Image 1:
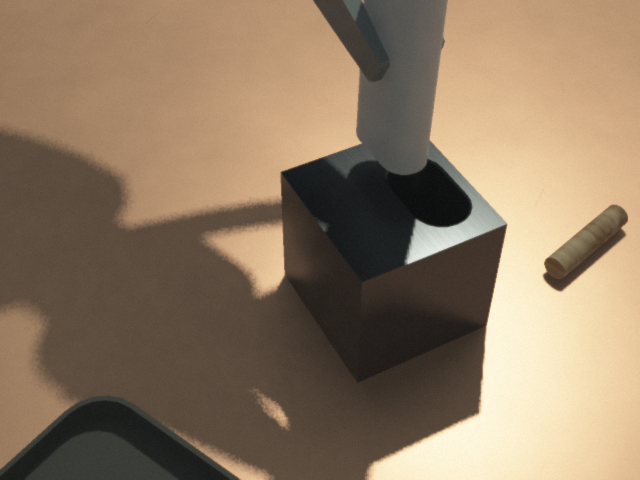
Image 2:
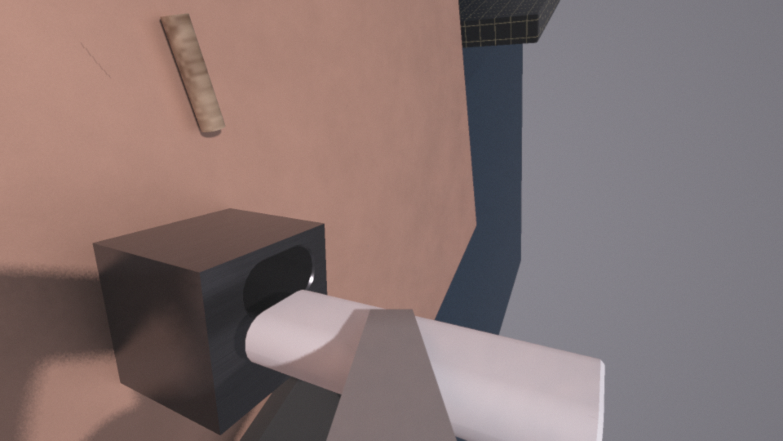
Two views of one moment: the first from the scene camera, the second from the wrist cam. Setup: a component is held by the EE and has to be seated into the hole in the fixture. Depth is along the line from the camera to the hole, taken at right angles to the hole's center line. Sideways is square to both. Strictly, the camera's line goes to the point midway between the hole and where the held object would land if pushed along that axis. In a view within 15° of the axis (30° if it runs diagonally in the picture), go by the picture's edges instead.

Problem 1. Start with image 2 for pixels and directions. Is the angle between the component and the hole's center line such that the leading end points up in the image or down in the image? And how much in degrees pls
Down, 1°

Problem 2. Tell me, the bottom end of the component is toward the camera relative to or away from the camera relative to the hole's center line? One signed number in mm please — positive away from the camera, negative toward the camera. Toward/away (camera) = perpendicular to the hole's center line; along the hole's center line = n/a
-10

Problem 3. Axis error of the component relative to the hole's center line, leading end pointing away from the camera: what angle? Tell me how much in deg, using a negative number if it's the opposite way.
1

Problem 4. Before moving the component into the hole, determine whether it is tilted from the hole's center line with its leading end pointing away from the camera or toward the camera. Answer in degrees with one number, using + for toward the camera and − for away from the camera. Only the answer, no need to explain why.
-1

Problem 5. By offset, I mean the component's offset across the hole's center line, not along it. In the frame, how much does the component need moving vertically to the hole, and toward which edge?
18 mm, toward the top edge

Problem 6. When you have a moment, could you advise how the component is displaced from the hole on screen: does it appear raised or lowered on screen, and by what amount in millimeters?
Lowered, 18 mm

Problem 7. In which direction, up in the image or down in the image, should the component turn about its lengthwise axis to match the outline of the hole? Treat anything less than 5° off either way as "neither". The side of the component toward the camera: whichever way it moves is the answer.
neither

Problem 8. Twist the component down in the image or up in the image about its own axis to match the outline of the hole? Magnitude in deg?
Up, 1°

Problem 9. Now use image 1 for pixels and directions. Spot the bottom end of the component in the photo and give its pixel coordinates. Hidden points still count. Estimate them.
[390, 147]

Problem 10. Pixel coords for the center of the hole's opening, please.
[427, 190]

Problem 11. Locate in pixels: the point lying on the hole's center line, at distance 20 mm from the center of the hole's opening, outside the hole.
[431, 157]

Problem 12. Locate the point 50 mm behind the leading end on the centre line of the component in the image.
[399, 54]

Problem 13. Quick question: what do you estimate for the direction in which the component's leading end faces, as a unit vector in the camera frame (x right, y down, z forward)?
[-0.02, 0.70, 0.71]

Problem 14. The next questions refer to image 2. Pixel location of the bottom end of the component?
[281, 323]

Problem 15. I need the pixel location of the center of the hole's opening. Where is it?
[282, 280]

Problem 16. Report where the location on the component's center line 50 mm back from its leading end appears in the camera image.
[384, 354]

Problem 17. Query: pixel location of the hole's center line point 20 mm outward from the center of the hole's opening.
[316, 289]

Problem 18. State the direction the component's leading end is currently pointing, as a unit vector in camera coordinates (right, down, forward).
[-0.88, -0.11, 0.45]

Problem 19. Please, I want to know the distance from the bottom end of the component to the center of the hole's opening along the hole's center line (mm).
15 mm

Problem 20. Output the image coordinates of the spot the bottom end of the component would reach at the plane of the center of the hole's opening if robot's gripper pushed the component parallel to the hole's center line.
[254, 315]

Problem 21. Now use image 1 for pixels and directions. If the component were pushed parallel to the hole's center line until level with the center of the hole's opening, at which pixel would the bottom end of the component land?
[389, 172]
